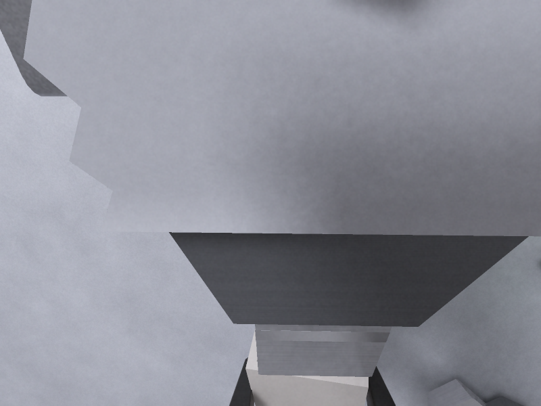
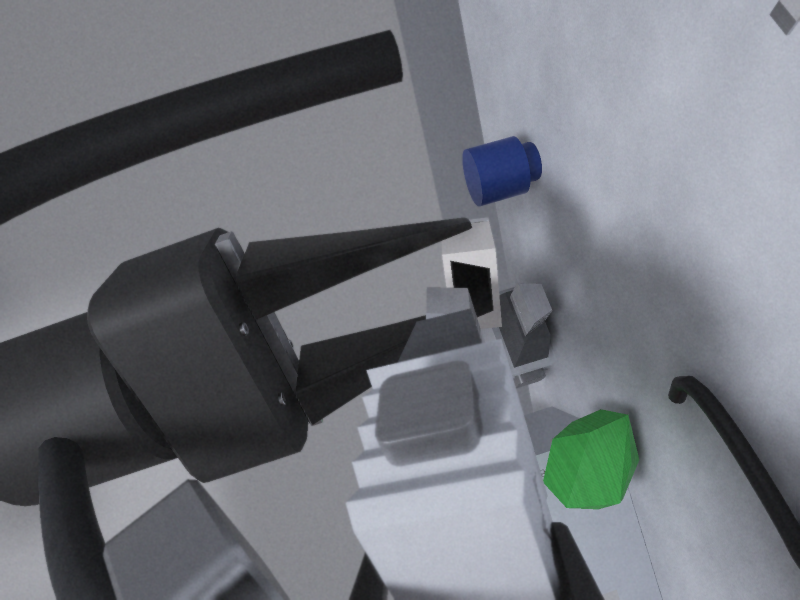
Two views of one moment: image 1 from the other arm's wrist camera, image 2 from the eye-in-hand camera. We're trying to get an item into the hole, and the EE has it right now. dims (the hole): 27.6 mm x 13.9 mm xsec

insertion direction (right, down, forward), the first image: [0.08, 0.75, 0.66]
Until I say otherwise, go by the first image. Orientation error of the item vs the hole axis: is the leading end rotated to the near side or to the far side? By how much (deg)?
1 degree to the far side
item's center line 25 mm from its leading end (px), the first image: (321, 292)
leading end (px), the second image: (455, 311)
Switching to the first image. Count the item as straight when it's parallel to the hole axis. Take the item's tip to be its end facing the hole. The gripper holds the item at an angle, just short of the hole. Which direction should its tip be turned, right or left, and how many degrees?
Right, 4 degrees
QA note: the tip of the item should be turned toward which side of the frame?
Right
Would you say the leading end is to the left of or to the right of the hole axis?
right
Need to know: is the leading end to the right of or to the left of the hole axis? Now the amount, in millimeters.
1 mm right
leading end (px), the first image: (312, 350)
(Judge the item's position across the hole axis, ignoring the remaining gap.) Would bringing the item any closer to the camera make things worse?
Yes
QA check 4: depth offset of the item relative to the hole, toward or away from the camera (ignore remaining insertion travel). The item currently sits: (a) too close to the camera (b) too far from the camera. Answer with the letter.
a
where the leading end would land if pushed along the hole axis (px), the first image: (313, 368)
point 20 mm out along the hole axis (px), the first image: (308, 303)
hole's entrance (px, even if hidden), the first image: (309, 344)
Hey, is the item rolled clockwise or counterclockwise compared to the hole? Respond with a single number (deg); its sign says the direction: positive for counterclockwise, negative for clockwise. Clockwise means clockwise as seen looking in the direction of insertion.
9
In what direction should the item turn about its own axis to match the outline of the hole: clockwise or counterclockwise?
clockwise
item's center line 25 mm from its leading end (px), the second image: (458, 354)
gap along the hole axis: 10 mm
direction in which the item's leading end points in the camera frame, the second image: [0.05, -0.54, 0.84]
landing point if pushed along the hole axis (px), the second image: (455, 298)
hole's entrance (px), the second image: (472, 291)
